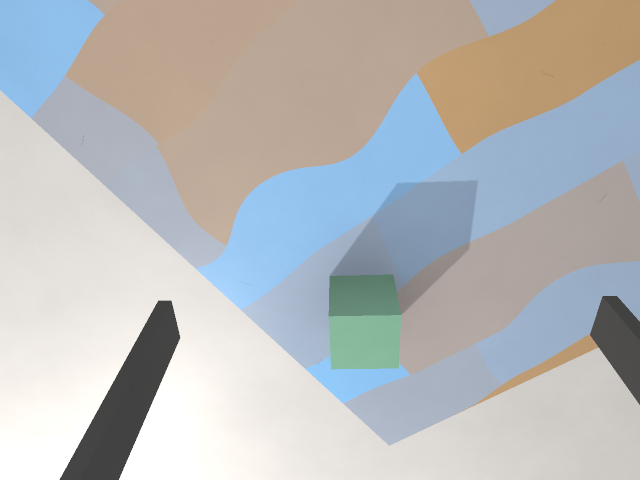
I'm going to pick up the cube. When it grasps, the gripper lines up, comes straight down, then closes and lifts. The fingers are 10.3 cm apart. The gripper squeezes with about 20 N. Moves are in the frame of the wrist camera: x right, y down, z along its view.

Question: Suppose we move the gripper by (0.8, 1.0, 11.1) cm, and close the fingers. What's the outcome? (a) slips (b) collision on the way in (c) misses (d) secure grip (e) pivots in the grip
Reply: d

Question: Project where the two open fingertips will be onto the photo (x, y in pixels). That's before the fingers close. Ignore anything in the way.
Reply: (262, 299) and (475, 297)
